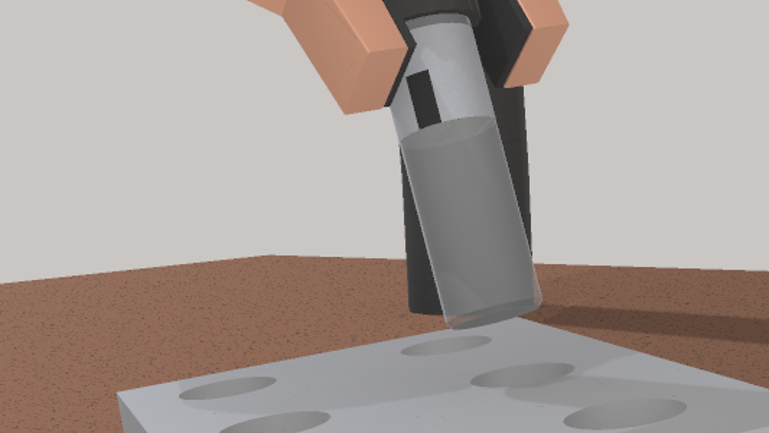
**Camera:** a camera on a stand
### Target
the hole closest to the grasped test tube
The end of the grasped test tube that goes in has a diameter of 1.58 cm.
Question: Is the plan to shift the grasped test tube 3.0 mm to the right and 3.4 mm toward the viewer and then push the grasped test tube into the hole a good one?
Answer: Not yet. That move goes the wrong way. Swing the grasped test tube's rear end 7° to the right and 15° toward the viewer, pivoting on its tip. Move the grasped test tube 3.0 mm to the right and 3.4 mm away from the viewer. Then slide it straight in.
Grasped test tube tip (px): (495, 317)
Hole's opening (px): (522, 374)
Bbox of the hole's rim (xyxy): [470, 362, 575, 387]
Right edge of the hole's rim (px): (575, 367)
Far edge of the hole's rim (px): (521, 365)
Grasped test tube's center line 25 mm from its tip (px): (456, 166)
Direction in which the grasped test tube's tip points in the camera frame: [0.25, 0.97, -0.06]
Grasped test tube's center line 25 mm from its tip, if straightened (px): (473, 160)
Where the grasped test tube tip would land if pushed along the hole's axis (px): (504, 381)
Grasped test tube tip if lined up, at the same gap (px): (514, 312)
